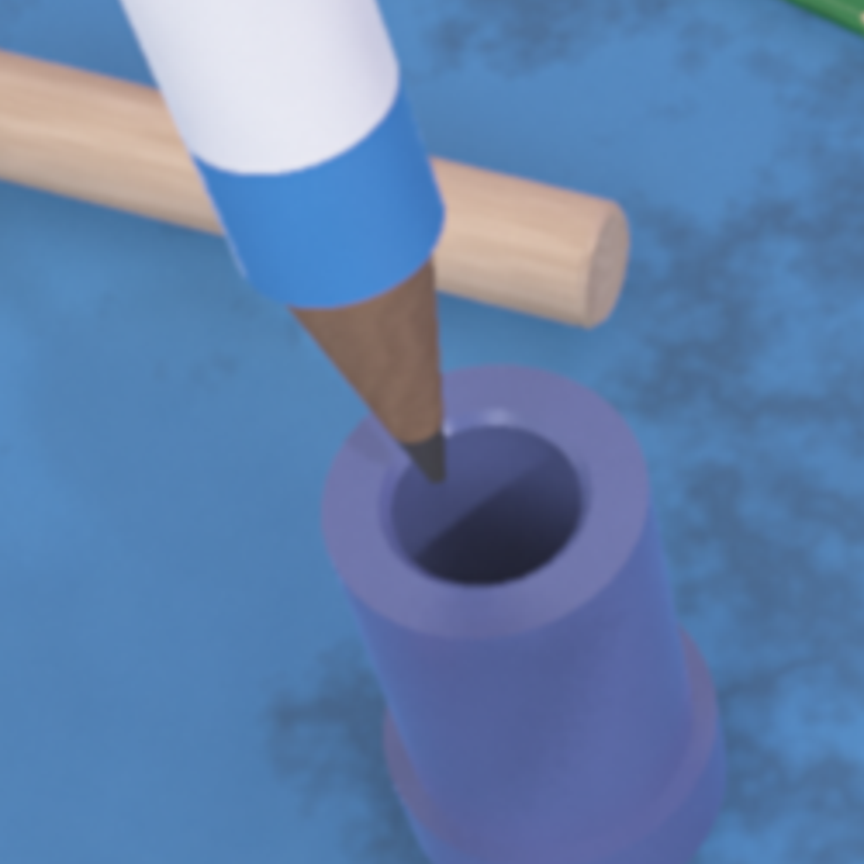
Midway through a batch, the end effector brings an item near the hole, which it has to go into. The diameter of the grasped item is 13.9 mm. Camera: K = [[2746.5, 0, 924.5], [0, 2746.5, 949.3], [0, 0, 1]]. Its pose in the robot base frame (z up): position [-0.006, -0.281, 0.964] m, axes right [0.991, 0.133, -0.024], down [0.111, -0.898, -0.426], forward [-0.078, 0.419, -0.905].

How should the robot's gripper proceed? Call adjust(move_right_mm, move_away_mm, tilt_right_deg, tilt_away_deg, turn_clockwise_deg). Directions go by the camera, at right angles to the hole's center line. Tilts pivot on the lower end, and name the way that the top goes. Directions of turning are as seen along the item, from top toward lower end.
adjust(2.8, 1.2, 3, -9, 0)

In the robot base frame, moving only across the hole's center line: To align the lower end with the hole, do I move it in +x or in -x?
+x

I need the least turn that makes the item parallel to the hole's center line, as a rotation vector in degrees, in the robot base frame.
[7, 6, 0]

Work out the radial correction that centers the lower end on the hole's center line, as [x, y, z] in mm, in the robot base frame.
[2.0, 2.3, 0.0]

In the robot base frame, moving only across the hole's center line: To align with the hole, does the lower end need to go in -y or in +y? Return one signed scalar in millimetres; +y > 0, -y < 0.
+2.3

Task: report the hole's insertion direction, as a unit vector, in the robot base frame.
[0.00, 0.00, -1.00]

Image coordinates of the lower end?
x=437, y=476

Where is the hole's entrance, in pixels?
x=484, y=498

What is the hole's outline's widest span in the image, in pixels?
194 px

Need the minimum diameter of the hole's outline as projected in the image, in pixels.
158 px

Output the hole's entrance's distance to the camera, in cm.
20.9 cm

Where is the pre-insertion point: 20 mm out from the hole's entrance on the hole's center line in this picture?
x=434, y=328

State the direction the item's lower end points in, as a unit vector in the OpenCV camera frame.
[0.12, 0.54, 0.84]

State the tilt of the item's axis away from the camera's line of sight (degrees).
45.5°

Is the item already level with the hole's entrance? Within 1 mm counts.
No

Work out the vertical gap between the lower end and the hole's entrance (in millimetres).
5.7 mm

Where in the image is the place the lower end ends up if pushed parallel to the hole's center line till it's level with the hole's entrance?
x=451, y=521
